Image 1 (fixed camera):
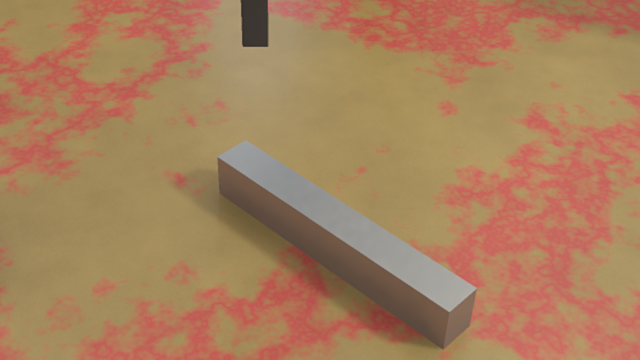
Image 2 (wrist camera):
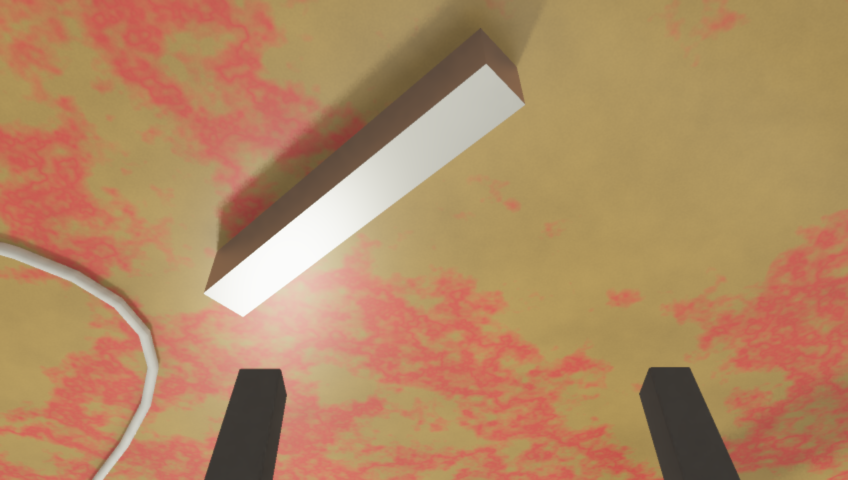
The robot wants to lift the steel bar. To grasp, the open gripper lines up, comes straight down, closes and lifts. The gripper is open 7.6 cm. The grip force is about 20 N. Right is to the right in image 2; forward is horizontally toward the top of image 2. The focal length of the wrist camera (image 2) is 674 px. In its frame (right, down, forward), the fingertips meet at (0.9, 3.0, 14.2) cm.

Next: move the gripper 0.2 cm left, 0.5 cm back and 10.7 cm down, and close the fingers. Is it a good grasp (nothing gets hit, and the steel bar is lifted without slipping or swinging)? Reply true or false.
false
